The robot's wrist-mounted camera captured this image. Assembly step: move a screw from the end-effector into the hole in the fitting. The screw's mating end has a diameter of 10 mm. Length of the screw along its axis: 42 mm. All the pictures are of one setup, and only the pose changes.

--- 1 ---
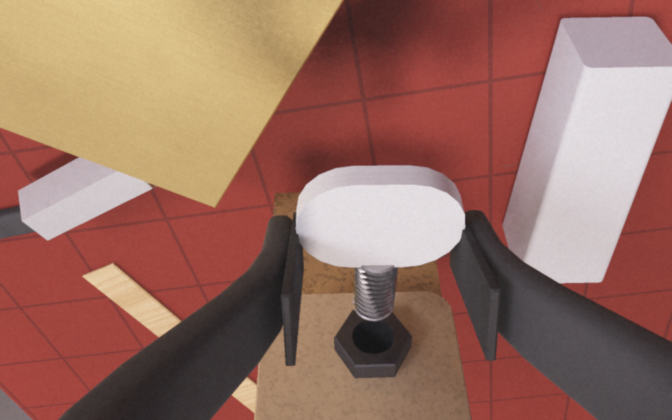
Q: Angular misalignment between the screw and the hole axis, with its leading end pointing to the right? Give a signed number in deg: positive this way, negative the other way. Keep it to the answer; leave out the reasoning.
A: -1
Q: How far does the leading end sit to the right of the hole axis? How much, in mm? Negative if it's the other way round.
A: -0.1
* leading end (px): x=373, y=305
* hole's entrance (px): x=373, y=336

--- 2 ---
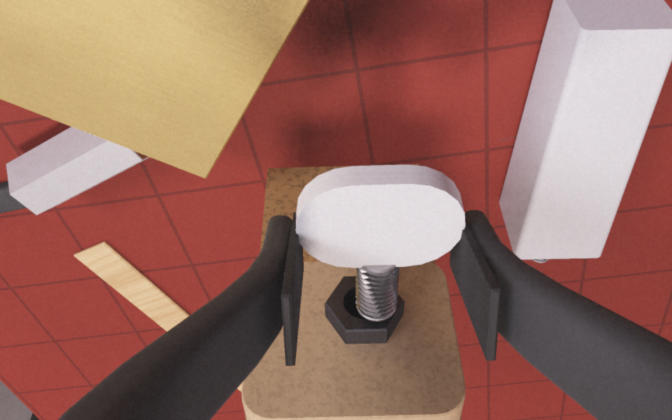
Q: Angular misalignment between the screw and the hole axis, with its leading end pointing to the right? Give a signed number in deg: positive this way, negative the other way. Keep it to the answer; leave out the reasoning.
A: 0
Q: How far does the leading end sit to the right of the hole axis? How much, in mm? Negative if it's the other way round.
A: +2.9
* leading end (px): x=376, y=305
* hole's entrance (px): x=364, y=301

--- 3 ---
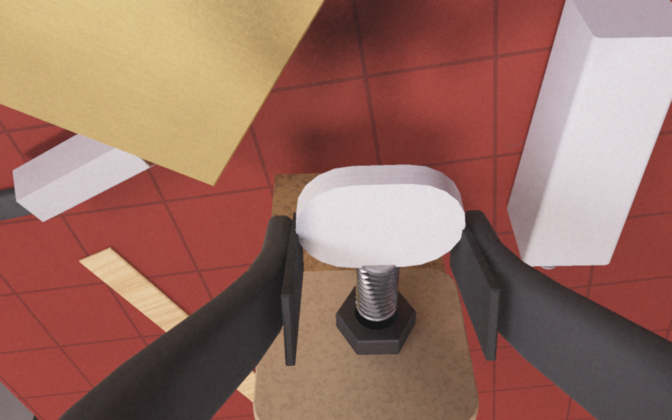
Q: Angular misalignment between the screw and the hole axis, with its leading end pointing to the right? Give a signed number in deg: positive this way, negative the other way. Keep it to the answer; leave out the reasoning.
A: 0
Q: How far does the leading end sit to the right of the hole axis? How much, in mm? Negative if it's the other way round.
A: 0.0
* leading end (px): x=376, y=305
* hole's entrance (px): x=376, y=312

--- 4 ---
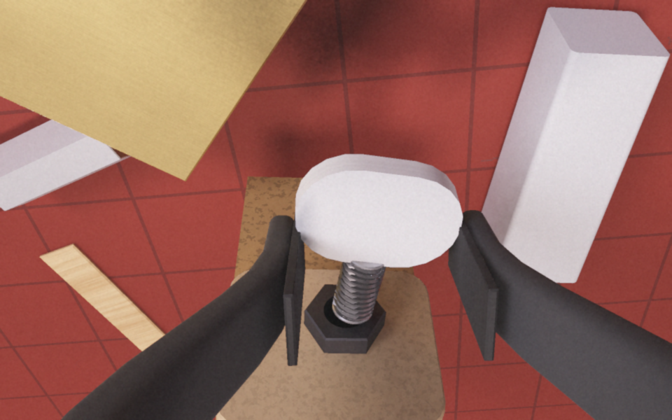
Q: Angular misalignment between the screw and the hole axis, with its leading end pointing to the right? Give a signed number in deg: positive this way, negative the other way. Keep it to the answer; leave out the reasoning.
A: -6
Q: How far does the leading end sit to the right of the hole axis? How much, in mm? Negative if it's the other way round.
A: +1.5
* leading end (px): x=352, y=309
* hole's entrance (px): x=345, y=310

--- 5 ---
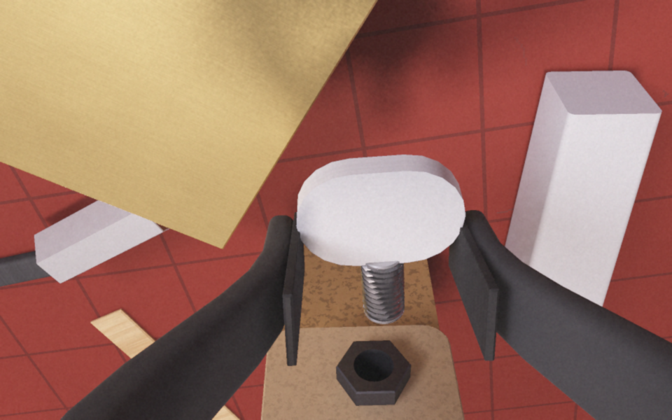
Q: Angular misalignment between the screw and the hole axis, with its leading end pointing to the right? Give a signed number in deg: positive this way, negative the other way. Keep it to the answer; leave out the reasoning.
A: +3
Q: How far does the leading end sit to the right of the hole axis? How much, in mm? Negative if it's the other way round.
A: +2.2
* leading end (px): x=384, y=309
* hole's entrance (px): x=373, y=365
